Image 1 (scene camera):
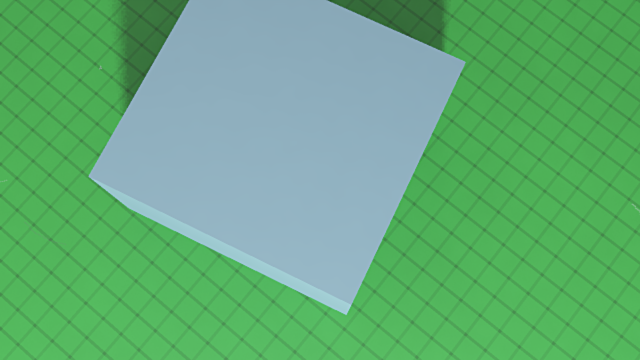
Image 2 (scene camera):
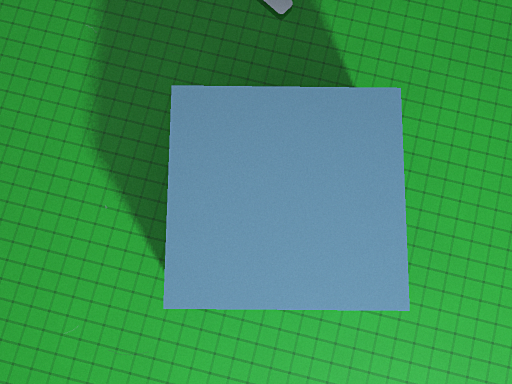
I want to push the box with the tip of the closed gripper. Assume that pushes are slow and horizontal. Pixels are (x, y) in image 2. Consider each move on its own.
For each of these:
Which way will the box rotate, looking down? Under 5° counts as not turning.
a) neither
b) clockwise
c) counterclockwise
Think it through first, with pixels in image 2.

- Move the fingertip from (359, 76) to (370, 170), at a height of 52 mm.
Center of mass: (282, 203)
Looking along the push, its line passes 58 mm left of the center of mass.
Pushing on the left turns it clockwise.
Answer: b

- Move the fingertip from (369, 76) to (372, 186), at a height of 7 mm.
Center of mass: (282, 203)
Looking along the push, its line passes 68 mm left of the center of mass.
Pushing on the left turns it clockwise.
Answer: b

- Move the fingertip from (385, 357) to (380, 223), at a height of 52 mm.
Center of mass: (282, 203)
Looking along the push, its line passes 62 mm right of the center of mass.
Pushing on the right turns it counterclockwise.
Answer: c

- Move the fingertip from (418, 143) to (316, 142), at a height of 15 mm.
Center of mass: (282, 203)
Looking along the push, its line passes 49 mm right of the center of mass.
Pushing on the right turns it counterclockwise.
Answer: c
